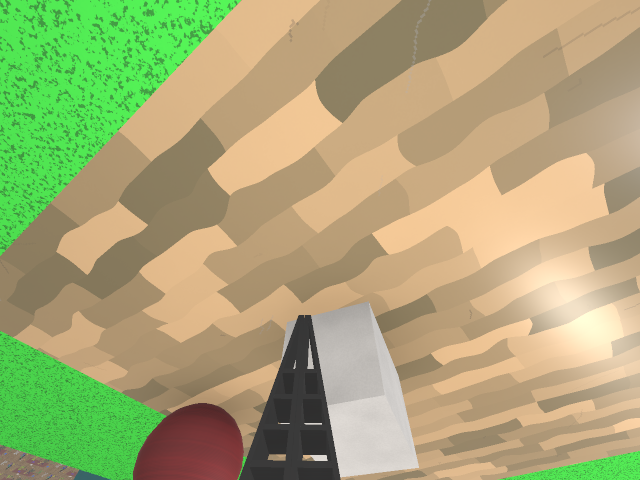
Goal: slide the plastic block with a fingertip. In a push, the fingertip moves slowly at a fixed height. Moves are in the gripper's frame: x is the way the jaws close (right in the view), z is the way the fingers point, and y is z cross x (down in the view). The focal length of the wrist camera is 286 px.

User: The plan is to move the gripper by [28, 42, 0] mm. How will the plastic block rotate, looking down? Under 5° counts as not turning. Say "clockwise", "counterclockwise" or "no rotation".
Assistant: clockwise
